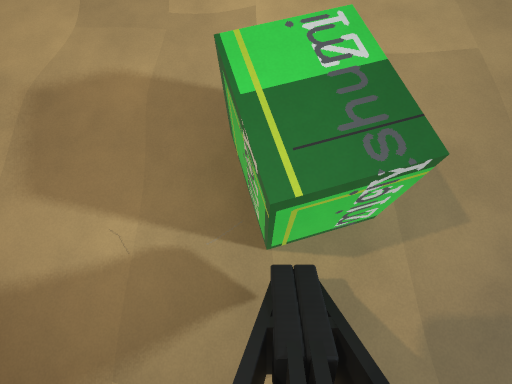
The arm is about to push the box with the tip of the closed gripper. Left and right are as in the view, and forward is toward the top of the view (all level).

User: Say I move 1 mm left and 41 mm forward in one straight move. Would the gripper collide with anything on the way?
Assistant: Yes

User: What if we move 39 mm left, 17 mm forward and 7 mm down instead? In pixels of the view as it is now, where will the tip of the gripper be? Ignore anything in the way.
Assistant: [185, 241]

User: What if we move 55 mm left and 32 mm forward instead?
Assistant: [144, 199]

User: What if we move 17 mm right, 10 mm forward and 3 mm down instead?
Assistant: [336, 259]
